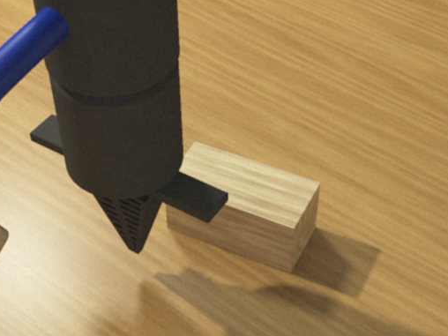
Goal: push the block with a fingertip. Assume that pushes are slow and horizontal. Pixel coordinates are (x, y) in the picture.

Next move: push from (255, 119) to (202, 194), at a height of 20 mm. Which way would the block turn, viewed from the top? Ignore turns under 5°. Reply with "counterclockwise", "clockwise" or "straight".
counterclockwise
